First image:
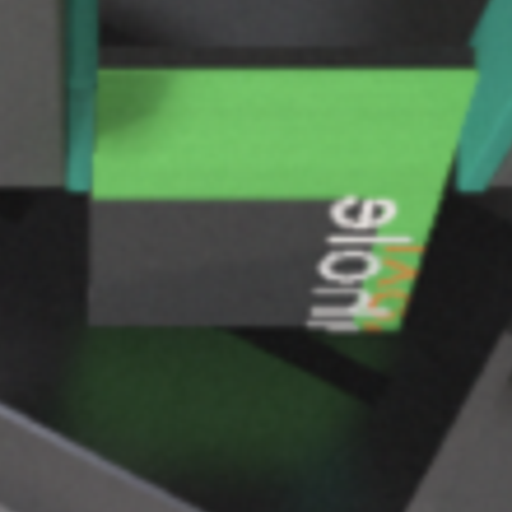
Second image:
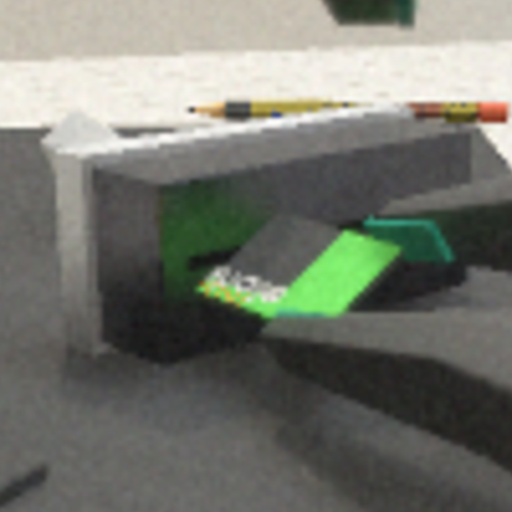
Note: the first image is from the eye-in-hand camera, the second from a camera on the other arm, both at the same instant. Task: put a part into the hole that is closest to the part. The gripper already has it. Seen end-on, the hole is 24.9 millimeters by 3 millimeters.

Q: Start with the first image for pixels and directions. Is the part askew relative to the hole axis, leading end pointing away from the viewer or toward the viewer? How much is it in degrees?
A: 3.6 degrees toward
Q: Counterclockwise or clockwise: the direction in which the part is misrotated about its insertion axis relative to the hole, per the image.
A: counterclockwise
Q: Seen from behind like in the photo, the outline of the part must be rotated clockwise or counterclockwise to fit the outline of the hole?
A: clockwise
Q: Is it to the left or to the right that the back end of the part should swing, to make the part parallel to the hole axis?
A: Right
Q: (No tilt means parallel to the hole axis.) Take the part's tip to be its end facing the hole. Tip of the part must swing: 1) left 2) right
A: 1
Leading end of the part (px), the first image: x=242, y=316
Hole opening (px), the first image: x=241, y=320
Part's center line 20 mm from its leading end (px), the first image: x=267, y=168
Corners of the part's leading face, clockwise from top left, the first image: x=89, y=303, x=395, y=305, x=397, y=328, x=89, y=327
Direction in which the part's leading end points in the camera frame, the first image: [0.03, 0.39, 0.92]
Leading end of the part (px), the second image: x=240, y=254
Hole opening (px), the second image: x=238, y=253
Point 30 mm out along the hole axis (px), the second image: x=345, y=284
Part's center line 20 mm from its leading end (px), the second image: x=314, y=278
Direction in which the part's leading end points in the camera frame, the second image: [-0.73, -0.25, 0.64]
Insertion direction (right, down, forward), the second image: [-0.69, -0.21, 0.69]
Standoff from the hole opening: 1 mm
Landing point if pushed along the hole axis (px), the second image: x=238, y=253
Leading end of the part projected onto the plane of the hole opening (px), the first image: x=241, y=319
